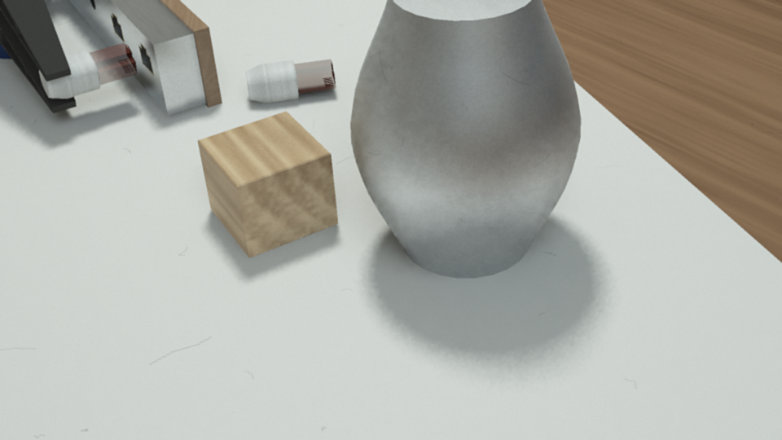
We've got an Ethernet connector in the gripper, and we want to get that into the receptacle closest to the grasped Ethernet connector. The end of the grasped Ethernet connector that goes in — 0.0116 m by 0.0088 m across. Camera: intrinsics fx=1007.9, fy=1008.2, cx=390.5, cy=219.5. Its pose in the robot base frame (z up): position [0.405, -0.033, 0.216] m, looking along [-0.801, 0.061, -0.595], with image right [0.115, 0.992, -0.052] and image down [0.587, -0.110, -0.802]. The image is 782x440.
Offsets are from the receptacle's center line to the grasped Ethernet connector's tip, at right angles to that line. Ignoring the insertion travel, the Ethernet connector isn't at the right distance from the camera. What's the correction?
Bring it closer to the camera.

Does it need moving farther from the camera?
No.

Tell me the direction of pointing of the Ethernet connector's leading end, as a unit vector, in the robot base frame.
[-0.41, 0.91, 0.00]

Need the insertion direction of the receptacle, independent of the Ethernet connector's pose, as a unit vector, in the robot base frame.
[-0.41, 0.91, 0.00]

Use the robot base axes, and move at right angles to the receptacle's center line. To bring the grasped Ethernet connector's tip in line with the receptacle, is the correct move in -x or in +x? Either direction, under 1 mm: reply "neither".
+x

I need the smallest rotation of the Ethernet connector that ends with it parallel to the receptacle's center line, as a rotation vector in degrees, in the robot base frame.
[0, 0, 0]

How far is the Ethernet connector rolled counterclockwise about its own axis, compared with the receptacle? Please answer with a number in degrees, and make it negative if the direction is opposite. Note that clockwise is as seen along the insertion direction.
-18.7

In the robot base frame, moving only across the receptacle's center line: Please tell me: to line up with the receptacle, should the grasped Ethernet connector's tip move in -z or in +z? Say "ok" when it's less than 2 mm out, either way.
ok
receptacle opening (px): (146, 60)
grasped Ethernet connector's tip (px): (131, 58)
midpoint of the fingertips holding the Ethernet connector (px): (61, 91)
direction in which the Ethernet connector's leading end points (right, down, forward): [0.86, -0.34, 0.39]
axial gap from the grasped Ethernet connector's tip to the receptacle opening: 4 mm
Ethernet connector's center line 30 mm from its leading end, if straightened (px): (55, 80)
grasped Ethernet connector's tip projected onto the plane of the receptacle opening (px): (141, 55)
